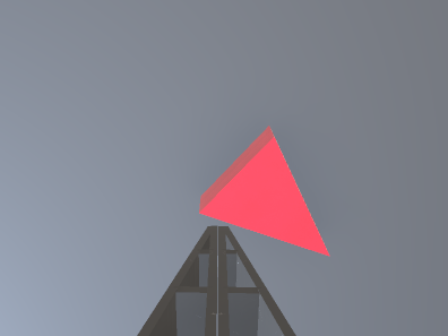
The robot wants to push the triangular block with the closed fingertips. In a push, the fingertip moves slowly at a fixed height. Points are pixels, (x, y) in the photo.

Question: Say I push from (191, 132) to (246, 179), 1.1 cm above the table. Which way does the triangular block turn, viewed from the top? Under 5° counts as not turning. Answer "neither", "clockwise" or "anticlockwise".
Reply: neither
